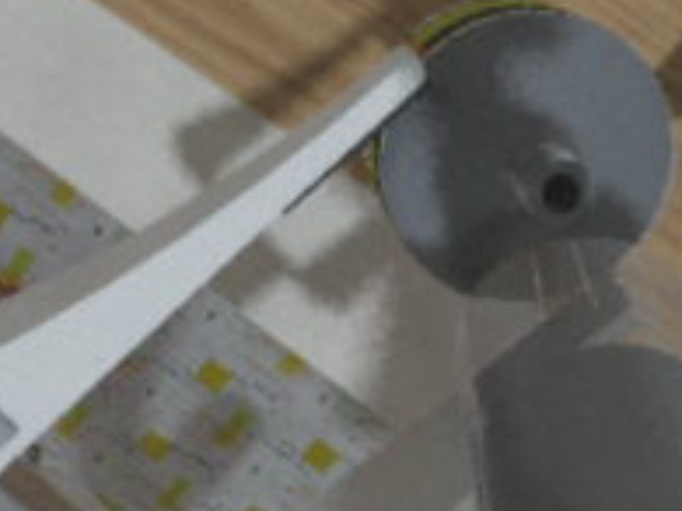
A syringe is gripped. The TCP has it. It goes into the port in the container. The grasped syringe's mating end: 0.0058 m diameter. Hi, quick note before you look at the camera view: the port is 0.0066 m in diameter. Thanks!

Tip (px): (554, 257)
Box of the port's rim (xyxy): [541, 173, 582, 213]
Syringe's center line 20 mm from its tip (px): (585, 377)
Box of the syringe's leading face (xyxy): [532, 239, 576, 275]
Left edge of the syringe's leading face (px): (532, 257)
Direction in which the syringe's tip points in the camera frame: [-0.01, -0.56, 0.83]
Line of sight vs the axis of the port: 19.7°
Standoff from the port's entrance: 68.9 mm
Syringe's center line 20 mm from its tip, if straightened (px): (608, 319)

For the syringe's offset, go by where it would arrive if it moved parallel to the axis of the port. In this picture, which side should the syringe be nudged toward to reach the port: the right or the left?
It should be nudged toward the right.

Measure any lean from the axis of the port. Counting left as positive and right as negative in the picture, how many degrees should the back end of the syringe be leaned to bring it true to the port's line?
-4.4°

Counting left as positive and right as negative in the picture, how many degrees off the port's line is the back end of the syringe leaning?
4.4°

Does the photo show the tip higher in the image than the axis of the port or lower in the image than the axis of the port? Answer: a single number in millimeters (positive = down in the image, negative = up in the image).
-9.8

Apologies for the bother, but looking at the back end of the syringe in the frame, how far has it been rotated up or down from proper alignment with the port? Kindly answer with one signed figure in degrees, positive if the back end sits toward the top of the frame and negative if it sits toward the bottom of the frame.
-16.9°

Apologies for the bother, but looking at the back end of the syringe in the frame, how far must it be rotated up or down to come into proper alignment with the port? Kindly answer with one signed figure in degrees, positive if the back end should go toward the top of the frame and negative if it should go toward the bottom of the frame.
+16.9°
